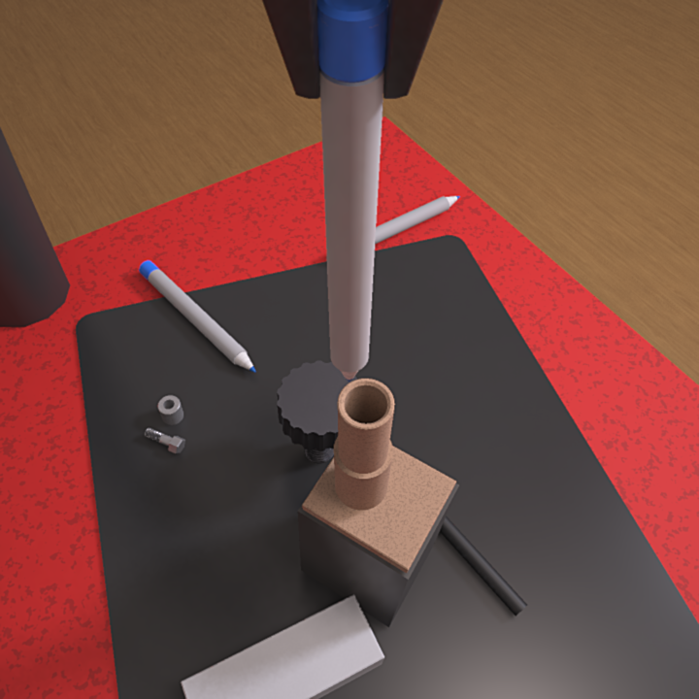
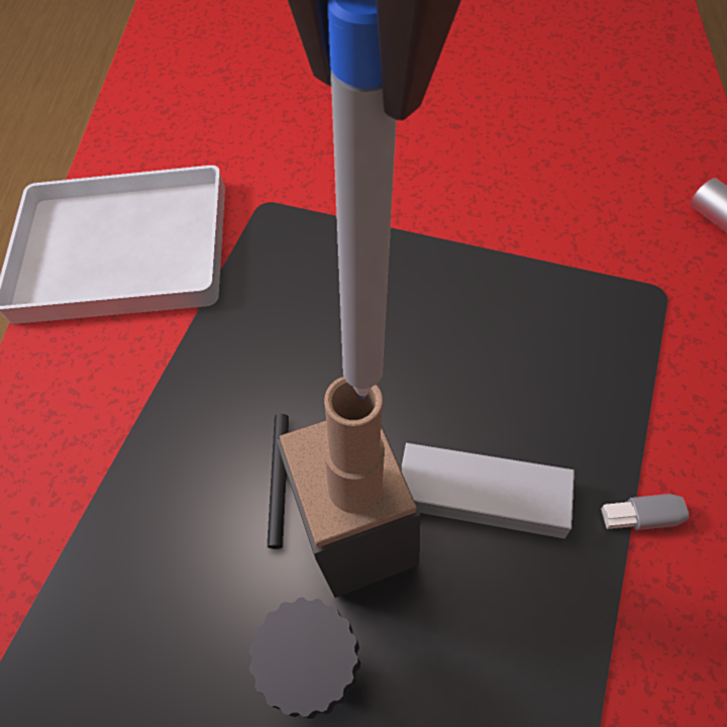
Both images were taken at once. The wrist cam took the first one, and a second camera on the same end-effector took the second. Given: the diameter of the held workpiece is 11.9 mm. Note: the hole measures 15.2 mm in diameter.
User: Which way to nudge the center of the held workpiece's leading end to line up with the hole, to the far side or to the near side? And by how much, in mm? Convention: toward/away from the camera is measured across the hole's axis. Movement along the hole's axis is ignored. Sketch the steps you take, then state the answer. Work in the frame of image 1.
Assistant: Image 1: leading end at (349, 380), hole at (365, 402)
Image 2: leading end at (362, 397), hole at (353, 399)
Let g be the gap along the axis, d the offset away from image 1's camera, and s the offset to the right in image 1
s ≈ -5.9 mm
In image 1 it looks 7.1 mm out along the axis: 0.46 g + 0.89 d + 0.03 s = 7.1
In image 2 it looks 0.6 mm out along the axis: 0.48 g - 0.66 d + 0.58 s = 0.6
Solving: g = 11.5 mm, d = 2.2 mm
Answer: 2.2 mm to the near side
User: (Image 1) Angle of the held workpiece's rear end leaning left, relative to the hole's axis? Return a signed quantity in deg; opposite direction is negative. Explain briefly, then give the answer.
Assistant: Leading end at (349, 380)
50 mm back along its center line: (350, 289)
If it were straight, that would be at (350, 289)
The difference has a component of 0.0 px left
At about 3.71 px/mm, that's 0.0 / 3.71 = 0.0 mm
Its rear end leans asin(0.0 / 50) = 0° that way
Answer: 0
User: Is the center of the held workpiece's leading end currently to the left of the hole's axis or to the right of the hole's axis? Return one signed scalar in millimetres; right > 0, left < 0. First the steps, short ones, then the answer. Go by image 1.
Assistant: Leading end at (349, 380), hole at (365, 402)
Gap along the axis ≈ 11.4 mm
Pushed straight in, it lands at (349, 396)
Its miss has a component of 17.0 px left
Scale that way ≈ 2.87 px/mm
Offset = 17.0 / 2.87 = 5.9 mm
Answer: -5.9
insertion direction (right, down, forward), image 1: [0.01, 0.53, 0.85]
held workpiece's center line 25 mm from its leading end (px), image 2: (363, 355)
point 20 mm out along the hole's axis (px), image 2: (353, 368)
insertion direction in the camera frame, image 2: [0.01, 0.53, 0.85]
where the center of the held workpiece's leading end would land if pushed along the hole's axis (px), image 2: (362, 413)
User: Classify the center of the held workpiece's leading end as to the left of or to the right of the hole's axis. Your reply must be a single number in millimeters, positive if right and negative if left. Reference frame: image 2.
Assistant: 3.0
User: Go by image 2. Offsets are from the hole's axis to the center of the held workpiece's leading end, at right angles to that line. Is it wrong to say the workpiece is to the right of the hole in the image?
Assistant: No
